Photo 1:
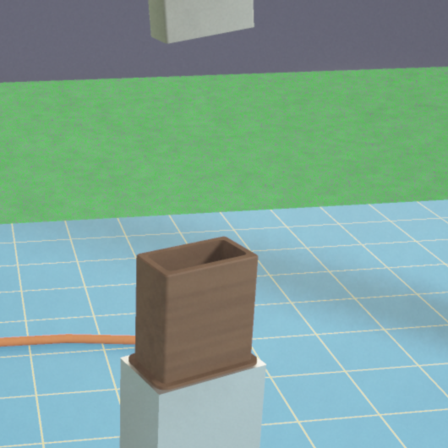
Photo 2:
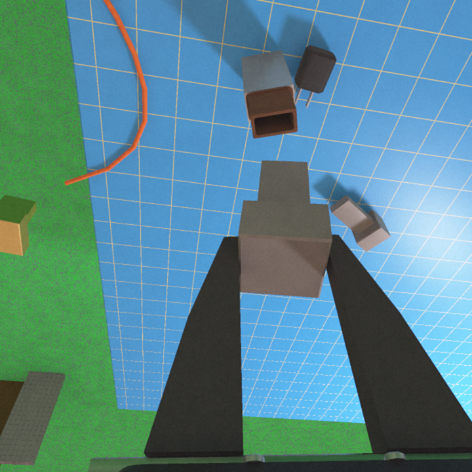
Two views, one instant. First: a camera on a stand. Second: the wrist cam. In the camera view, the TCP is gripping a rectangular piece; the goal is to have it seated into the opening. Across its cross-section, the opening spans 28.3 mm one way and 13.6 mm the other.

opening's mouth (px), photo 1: x=197, y=254
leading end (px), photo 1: x=202, y=31
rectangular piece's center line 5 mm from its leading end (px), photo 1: x=201, y=13
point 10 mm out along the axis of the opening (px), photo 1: x=198, y=224
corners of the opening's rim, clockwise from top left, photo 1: x=145, y=255, x=223, y=239, x=248, y=254, x=168, y=271
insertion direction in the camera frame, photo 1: [0.01, 0.93, 0.37]
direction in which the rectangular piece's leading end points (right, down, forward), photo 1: [0.11, 0.90, 0.42]
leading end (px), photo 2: x=283, y=169
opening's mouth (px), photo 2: x=274, y=124
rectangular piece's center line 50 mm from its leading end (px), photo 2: x=282, y=226
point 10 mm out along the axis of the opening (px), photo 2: x=275, y=130
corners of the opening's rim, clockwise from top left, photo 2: x=253, y=118, x=293, y=111, x=294, y=129, x=256, y=135
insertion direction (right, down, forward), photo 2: [-0.01, -0.66, 0.75]
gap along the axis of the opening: 67 mm
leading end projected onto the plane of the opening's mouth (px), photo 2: x=274, y=121
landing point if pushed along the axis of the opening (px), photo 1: x=193, y=252

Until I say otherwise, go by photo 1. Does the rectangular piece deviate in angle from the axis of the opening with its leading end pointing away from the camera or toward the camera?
away

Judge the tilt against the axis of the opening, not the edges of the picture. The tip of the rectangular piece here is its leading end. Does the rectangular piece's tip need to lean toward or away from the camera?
It needs to lean toward the camera.

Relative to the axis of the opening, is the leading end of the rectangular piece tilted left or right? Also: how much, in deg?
right, 6 degrees

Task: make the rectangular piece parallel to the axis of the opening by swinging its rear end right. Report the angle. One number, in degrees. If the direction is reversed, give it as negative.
+6

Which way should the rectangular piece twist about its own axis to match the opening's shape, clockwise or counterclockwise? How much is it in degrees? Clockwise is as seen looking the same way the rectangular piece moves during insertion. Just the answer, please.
counterclockwise, 8 degrees

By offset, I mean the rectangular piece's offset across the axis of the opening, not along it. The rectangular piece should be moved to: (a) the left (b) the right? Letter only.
b

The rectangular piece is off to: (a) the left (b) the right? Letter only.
a
